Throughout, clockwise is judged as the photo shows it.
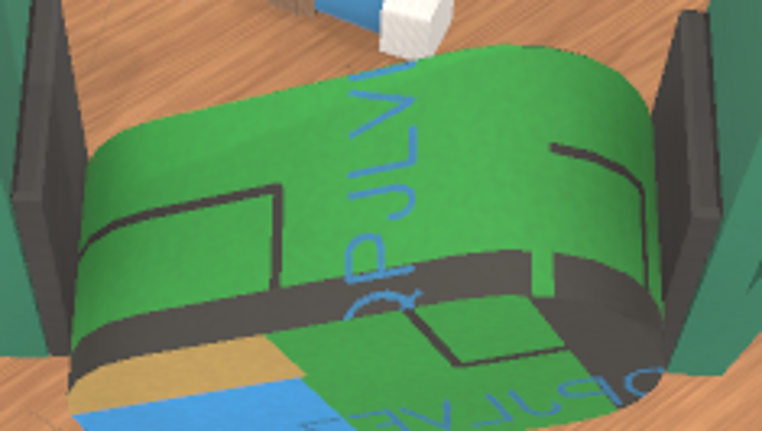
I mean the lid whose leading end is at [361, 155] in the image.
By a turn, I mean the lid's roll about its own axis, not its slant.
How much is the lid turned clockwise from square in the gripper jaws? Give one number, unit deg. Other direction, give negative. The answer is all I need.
-25
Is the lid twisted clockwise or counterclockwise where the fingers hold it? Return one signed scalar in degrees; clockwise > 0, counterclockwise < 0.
-25
